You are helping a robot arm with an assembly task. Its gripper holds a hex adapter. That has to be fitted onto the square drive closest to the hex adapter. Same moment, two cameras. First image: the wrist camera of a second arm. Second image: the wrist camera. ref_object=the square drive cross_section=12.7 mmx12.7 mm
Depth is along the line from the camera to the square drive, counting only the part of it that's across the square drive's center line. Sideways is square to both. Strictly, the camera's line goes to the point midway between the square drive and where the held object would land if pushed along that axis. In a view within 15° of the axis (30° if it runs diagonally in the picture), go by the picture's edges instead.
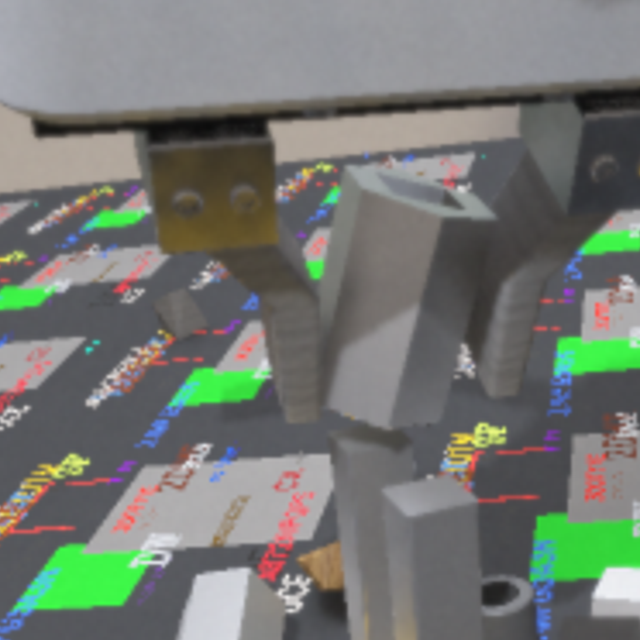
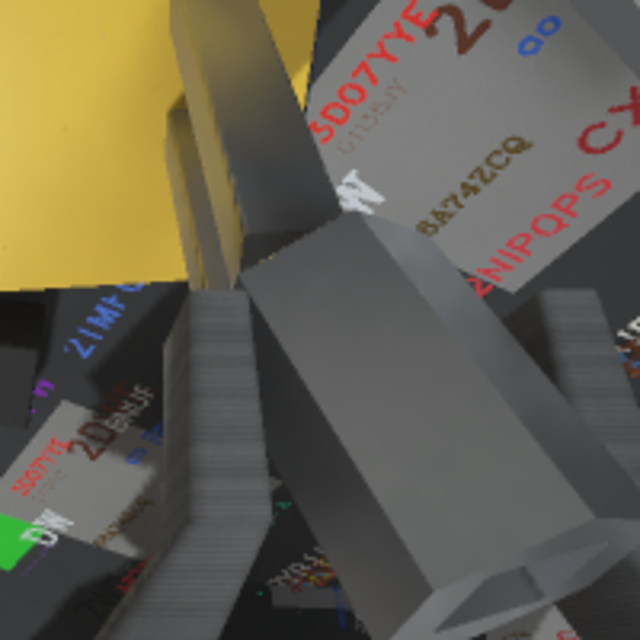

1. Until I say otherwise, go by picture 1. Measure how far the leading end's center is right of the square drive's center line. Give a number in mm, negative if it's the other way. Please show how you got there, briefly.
Leading end at [369, 398], square drive at [369, 436]
Gap along the axis ≈ 6.5 mm
Pushed straight on, it lands at [372, 431]
Its miss has a component of 3.4 px right
Scale that way ≈ 5.4 px/mm
Offset = 3.4 / 5.4 = 0.6 mm
=> 0.6
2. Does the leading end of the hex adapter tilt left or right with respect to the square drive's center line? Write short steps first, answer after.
Leading end at [369, 398]
30 mm back along its center line: [410, 236]
If it were straight, that would be at [354, 229]
The difference has a component of 54.9 px right
At about 5.86 px/mm, that's 54.9 / 5.86 = 9.4 mm
Its tail end leans asin(9.4 / 30) = 18° that way, so its leading end points left
=> left
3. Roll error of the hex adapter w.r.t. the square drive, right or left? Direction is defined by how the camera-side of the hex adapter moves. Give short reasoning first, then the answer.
Across its leading end, its midline runs from [306, 388] to [430, 408]
Matched to the square drive, that would run from [308, 391] to [427, 405]
So it's rolled about 6° left
=> left
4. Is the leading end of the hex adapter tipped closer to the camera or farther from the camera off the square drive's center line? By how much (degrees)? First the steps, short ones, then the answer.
If it were straight, the hex adapter would be seen about 71° from end-on
It's seen about 70° from end-on
Its tail end leans 71 - 70 = 1° closer to the camera, so its leading end points farther from the camera
=> 1° farther
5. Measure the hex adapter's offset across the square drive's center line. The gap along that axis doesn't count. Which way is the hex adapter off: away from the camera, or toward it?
away
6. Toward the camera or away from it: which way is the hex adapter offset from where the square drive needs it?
Away
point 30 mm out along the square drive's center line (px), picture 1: [354, 271]
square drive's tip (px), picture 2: [291, 270]
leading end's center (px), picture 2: [316, 293]
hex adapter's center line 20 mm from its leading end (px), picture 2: [411, 433]
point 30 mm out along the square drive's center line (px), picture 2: [353, 468]
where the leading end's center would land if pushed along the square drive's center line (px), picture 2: [304, 257]
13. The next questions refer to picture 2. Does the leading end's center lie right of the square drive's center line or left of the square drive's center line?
right
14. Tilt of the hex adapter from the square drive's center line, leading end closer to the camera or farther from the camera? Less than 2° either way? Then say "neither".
closer
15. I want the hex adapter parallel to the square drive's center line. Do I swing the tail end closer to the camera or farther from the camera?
closer
